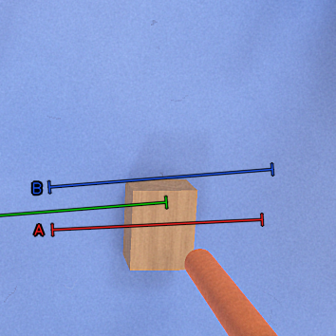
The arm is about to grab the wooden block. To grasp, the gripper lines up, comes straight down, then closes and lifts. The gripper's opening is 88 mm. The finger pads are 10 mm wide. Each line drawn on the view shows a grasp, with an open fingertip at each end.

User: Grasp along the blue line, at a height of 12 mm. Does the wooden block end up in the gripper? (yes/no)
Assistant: no
